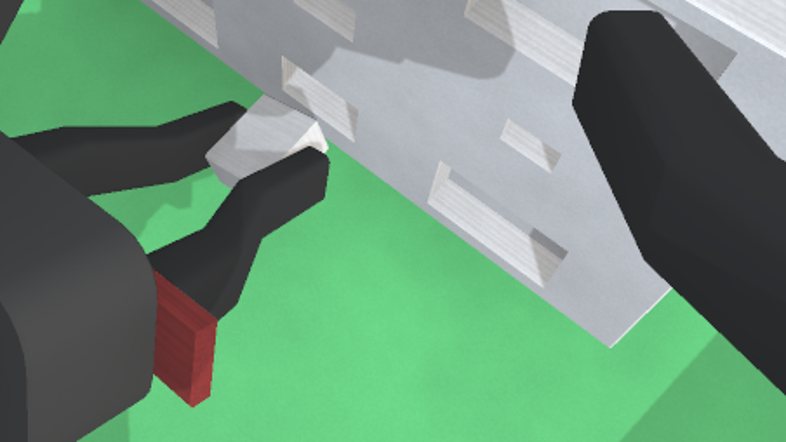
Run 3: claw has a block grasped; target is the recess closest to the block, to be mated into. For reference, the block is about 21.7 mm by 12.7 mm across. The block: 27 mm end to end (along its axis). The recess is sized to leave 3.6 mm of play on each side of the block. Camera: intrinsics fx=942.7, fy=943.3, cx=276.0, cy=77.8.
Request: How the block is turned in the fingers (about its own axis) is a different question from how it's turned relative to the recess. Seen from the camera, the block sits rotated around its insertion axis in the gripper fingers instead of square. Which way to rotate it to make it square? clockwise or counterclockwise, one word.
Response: clockwise
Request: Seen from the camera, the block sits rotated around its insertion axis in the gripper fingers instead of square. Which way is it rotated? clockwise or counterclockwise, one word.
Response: counterclockwise
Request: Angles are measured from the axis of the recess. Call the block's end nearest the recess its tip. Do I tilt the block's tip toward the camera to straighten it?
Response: No.
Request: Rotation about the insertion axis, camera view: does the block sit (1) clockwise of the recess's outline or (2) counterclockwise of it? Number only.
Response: 2
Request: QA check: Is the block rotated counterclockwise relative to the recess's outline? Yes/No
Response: Yes
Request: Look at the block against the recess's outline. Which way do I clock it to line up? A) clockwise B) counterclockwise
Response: A
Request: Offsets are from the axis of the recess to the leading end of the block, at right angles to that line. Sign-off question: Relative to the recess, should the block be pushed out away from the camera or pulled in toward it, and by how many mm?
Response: Out away from the camera, 2.2 mm
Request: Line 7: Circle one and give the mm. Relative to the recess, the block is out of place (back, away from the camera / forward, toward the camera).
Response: Forward, toward the camera, 2.2 mm
